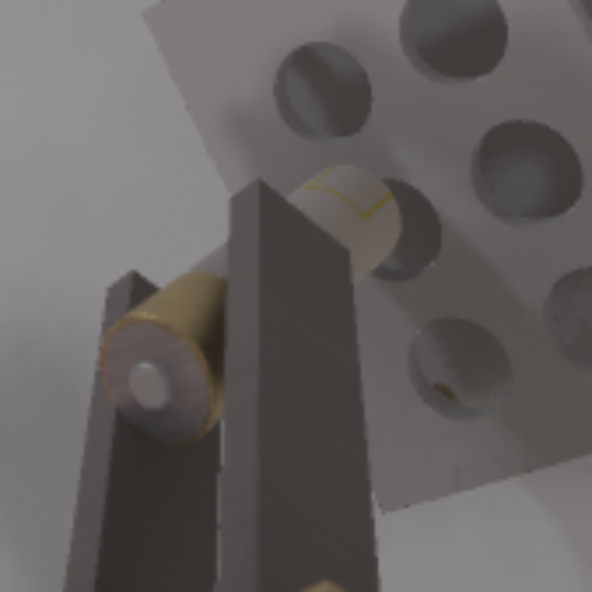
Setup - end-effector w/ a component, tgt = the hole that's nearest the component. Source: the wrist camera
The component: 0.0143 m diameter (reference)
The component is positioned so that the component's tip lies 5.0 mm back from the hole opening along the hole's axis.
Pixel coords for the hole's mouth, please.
(389, 229)
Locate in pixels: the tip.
(353, 213)
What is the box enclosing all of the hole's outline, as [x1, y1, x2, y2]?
[339, 177, 441, 281]
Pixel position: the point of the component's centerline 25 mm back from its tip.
(268, 285)
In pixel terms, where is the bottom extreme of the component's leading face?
(354, 262)
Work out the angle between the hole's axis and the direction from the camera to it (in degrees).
25
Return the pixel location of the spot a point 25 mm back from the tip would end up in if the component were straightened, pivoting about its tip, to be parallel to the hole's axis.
(284, 274)
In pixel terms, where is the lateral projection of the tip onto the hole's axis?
(378, 240)
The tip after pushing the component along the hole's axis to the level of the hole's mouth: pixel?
(364, 203)
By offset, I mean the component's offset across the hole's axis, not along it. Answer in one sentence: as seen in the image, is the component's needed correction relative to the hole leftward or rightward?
Its needed correction is rightward.
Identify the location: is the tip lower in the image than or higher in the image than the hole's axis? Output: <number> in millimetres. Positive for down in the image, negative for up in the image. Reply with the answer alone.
-3
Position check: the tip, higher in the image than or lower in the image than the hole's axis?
Higher
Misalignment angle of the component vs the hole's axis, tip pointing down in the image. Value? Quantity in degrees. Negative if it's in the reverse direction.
-4
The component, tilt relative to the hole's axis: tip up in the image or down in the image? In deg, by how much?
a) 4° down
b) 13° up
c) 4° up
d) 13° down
c
